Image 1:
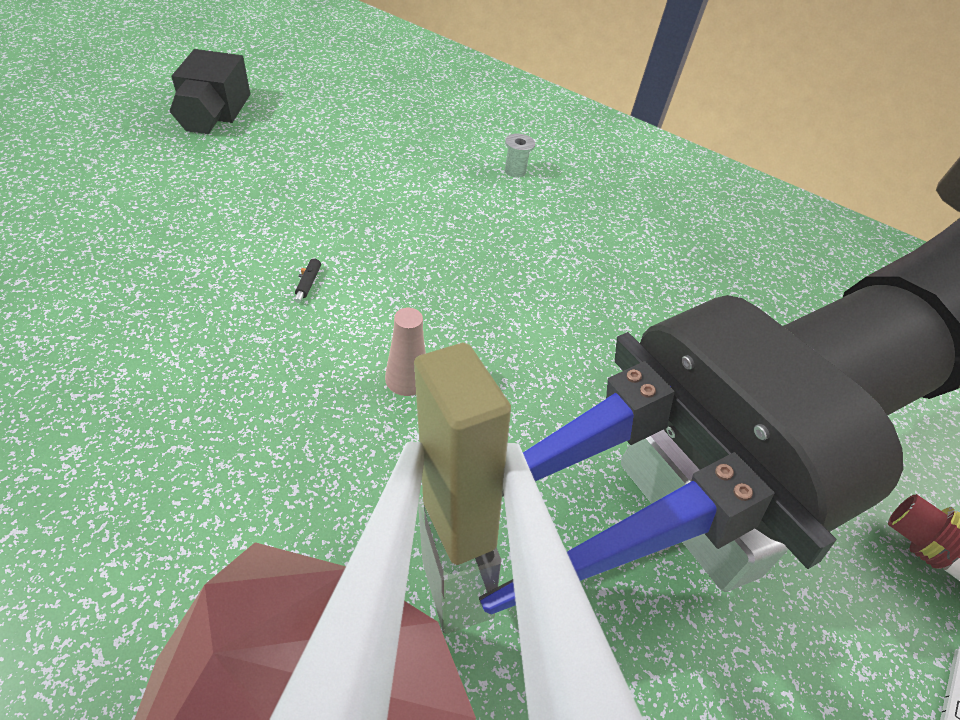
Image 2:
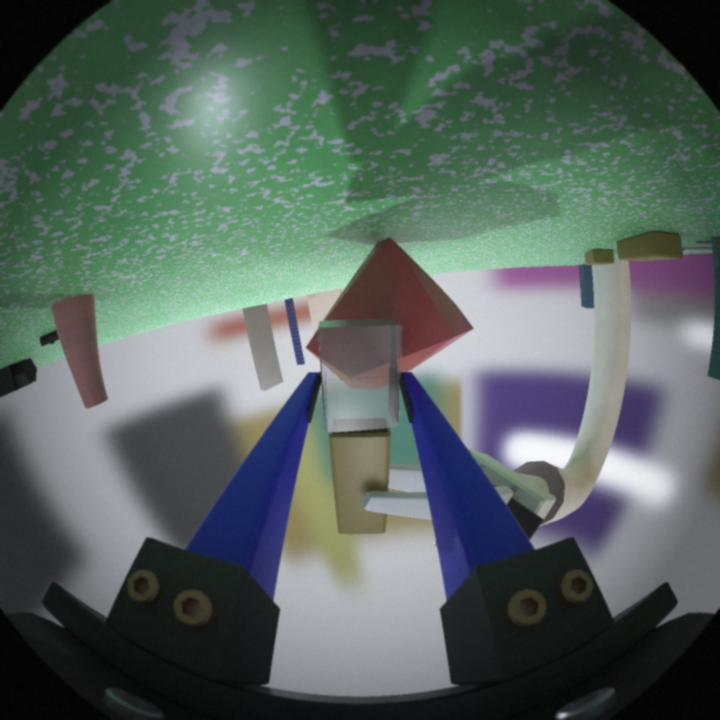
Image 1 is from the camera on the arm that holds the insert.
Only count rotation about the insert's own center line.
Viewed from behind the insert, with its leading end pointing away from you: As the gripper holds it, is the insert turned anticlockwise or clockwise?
Anticlockwise
